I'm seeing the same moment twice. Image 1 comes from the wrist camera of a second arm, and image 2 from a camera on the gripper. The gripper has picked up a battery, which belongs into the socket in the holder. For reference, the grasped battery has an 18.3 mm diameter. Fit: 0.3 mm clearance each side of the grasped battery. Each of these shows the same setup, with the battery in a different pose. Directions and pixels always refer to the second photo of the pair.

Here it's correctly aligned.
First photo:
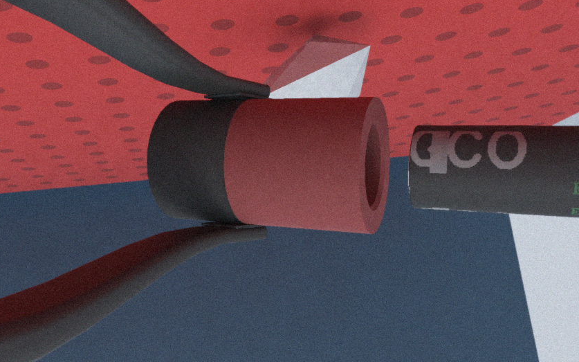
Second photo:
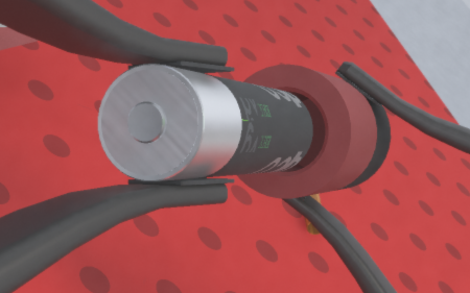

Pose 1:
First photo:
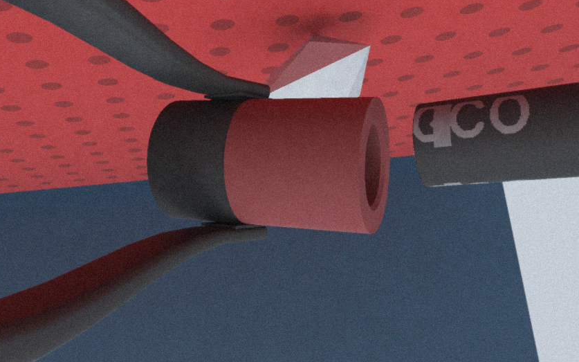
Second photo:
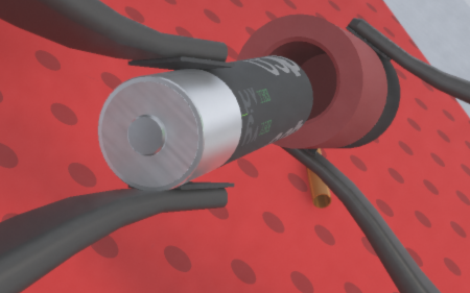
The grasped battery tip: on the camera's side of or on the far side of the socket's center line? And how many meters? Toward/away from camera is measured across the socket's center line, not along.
0.0013 m to the far side

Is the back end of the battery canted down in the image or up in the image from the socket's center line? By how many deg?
8° down

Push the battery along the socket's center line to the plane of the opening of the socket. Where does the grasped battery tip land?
(286, 99)

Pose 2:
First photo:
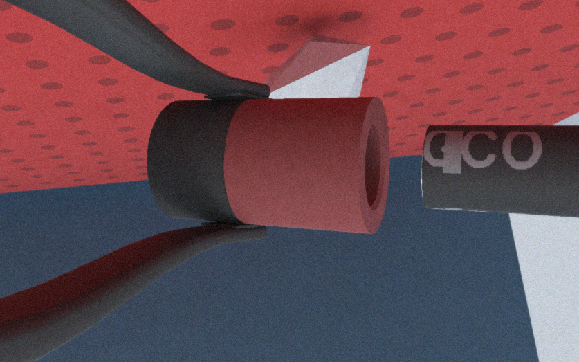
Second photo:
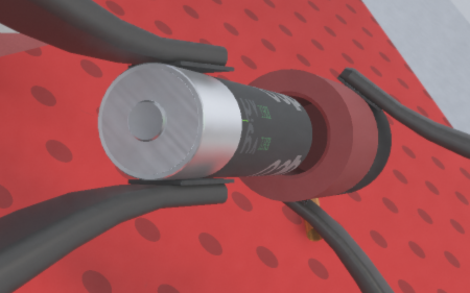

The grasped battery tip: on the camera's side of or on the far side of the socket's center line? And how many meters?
0.0000 m

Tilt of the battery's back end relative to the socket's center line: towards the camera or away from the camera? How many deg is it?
0°

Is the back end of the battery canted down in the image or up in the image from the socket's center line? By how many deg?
0°

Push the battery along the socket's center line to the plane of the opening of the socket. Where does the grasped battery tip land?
(286, 135)

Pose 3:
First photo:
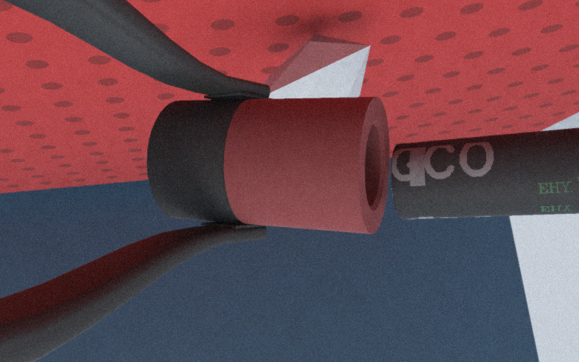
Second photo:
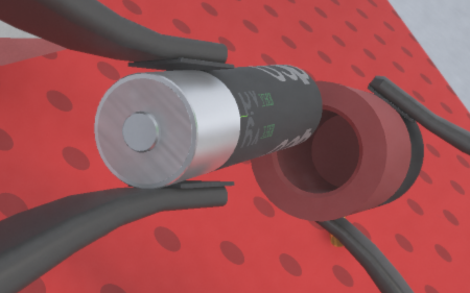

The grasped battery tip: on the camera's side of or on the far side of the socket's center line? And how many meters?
0.0074 m to the far side

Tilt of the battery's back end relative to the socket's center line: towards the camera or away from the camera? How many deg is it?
1° away

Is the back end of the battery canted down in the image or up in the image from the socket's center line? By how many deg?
6° down

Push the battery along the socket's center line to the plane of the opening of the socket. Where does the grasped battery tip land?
(287, 106)

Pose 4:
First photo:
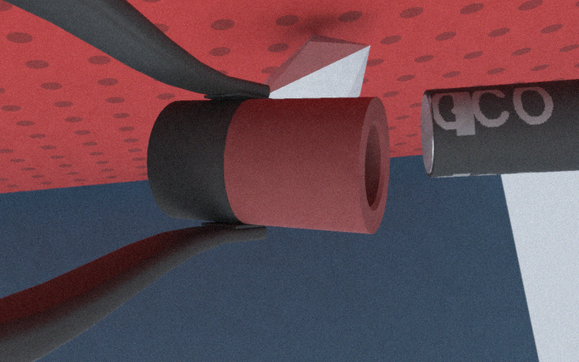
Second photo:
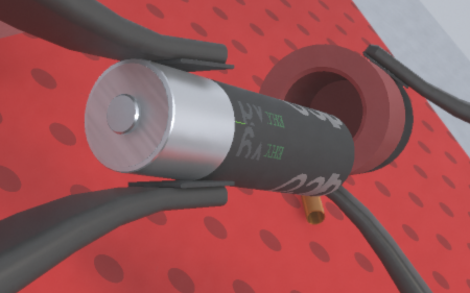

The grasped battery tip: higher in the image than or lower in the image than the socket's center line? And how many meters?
0.0098 m lower

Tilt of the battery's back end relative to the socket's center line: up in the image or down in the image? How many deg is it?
6° up

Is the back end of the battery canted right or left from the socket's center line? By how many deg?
15° left

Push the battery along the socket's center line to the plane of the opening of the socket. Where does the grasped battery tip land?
(327, 154)

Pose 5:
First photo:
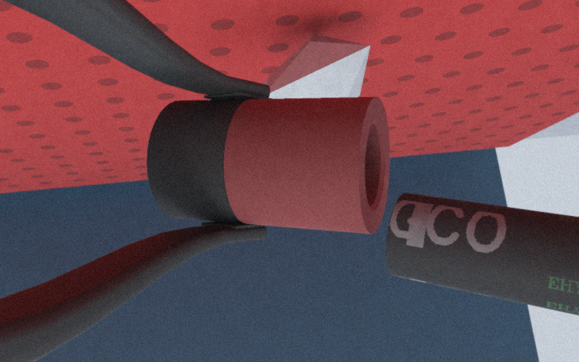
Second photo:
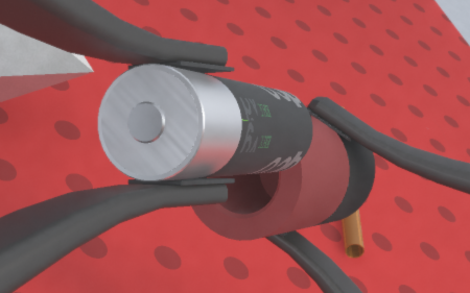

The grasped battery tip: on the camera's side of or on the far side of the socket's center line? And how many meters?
0.0116 m to the camera's side

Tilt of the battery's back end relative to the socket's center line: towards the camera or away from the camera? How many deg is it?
8° towards

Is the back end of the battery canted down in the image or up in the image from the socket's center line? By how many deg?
0°

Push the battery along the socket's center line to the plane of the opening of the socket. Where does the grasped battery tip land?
(284, 131)
